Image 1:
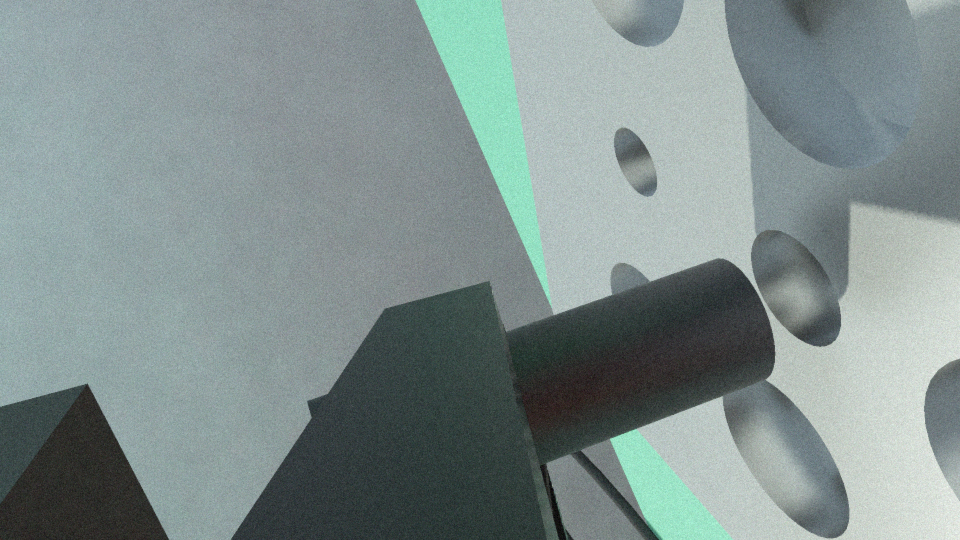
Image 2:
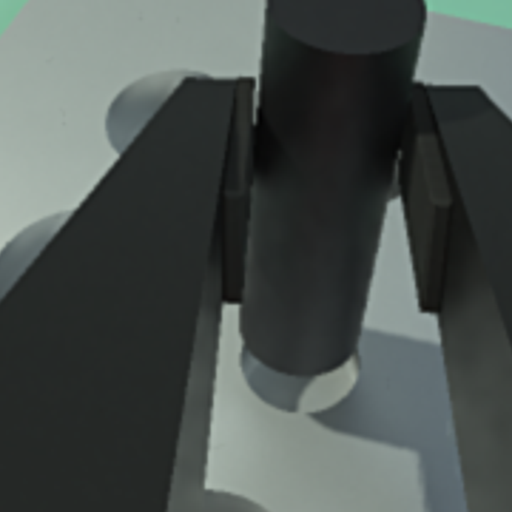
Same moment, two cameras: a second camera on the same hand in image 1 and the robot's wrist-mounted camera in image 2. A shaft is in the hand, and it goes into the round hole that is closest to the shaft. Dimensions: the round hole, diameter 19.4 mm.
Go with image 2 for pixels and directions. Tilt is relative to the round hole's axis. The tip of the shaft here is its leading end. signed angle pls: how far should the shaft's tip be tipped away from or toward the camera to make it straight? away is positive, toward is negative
+6°
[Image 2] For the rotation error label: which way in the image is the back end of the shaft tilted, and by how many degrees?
Right, 6°
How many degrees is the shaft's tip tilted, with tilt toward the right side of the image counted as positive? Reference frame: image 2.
-6°
